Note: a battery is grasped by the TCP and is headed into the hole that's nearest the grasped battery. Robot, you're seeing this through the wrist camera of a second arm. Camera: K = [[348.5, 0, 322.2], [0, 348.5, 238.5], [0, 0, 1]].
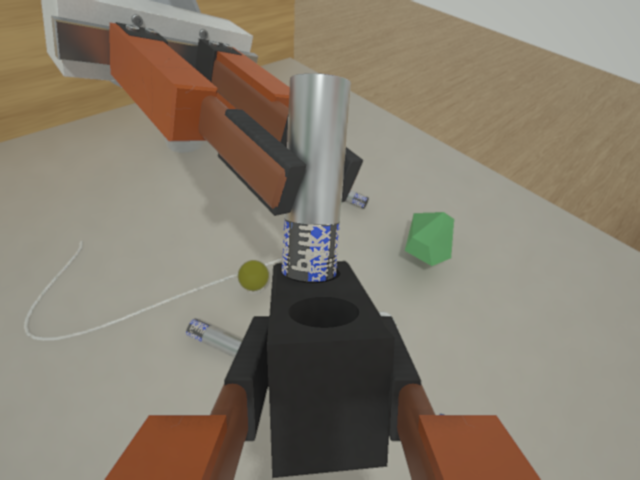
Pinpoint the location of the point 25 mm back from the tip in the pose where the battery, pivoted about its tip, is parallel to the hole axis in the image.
(308, 209)

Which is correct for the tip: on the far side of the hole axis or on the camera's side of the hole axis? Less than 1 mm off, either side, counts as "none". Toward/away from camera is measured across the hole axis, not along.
camera's side

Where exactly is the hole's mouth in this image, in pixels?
(313, 273)

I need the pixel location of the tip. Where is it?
(308, 272)

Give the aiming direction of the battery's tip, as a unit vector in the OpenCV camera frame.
[-0.07, 0.97, 0.24]

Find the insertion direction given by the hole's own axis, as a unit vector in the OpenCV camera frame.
[0.00, 0.97, 0.23]

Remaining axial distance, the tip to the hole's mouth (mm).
1 mm

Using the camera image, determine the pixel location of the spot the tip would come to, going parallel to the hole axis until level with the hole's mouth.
(308, 275)

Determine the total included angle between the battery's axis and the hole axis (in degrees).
4
